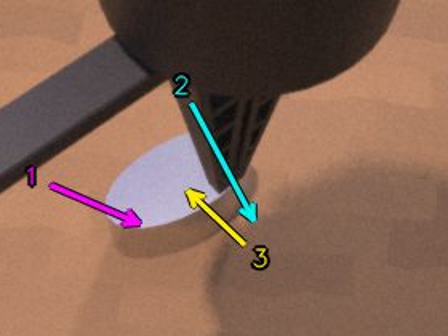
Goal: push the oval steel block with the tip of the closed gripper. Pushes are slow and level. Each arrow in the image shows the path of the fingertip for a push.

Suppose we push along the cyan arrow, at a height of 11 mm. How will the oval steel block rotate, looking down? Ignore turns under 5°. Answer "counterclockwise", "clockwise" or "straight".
clockwise
